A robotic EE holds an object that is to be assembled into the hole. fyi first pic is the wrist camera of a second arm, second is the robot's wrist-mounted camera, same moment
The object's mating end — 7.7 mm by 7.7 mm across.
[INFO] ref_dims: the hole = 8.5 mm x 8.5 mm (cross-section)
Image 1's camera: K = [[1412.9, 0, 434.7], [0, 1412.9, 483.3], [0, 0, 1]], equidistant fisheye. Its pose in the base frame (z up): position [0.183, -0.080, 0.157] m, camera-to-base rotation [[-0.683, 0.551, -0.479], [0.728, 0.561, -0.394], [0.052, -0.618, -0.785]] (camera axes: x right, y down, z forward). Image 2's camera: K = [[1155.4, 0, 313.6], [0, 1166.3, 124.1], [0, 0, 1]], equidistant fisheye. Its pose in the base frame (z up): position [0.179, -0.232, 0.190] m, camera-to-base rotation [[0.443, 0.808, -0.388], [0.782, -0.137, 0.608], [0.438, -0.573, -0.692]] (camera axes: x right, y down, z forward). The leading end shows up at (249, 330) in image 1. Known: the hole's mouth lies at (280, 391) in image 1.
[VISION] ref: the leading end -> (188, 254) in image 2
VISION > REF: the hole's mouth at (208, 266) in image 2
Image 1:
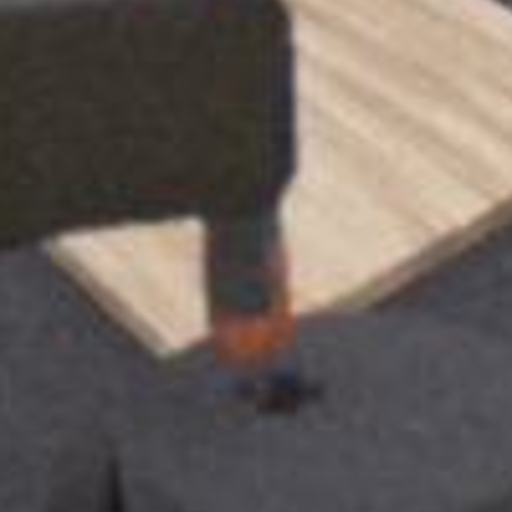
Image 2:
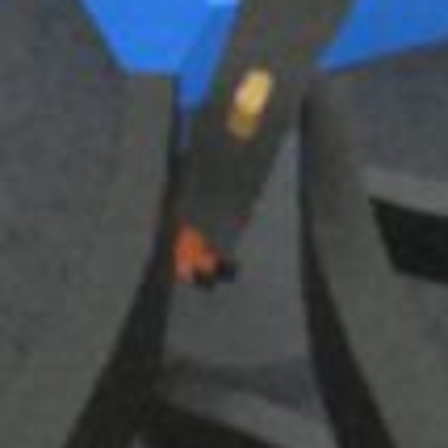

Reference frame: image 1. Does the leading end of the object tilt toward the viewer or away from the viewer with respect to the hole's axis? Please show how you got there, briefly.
If it were straight, the object would be seen about 64° from end-on
It's seen about 52° from end-on
Its tail end leans 64 - 52 = 12° toward the viewer, so its leading end points away from the viewer
Answer: away
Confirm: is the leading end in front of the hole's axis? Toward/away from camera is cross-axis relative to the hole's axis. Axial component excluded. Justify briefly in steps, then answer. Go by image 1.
Image 1: leading end at (249, 330), hole at (280, 391)
Image 2: leading end at (188, 254), hole at (208, 266)
Let g be the gap along the axis, d the offset away from image 1's camera, and s the offset to the right in image 1
s ≈ -2.6 mm
In image 1 it looks 5.9 mm out along the axis: 0.88 g + 0.48 d + 0.01 s = 5.9
In image 2 it looks -2.9 mm across the axis (right is positive): -0.99 d + 0.16 s = -2.9
Solving: g = 5.4 mm, d = 2.5 mm
Answer: no
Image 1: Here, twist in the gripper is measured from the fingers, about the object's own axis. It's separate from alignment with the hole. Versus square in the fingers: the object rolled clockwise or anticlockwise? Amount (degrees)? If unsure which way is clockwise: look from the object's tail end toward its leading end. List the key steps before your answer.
Across its leading end, its midline runs from (209, 329) to (290, 331)
Square in the fingers, that would run from (209, 338) to (289, 323)
So it's rolled about 19° clockwise
Answer: 19° clockwise
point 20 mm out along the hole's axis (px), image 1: (271, 192)
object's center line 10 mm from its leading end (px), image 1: (244, 242)
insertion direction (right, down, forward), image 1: [-0.01, 0.85, 0.53]
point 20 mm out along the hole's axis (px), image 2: (215, 174)
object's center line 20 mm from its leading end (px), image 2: (225, 167)
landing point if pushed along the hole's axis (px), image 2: (187, 276)
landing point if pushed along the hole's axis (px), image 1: (252, 381)
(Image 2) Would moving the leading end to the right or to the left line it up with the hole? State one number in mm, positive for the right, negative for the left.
2.9
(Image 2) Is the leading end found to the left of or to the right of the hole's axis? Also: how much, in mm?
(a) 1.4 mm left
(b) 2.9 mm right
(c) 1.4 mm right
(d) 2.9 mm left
d
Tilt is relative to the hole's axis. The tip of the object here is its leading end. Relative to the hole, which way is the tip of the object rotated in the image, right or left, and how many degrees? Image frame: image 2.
Left, 11 degrees
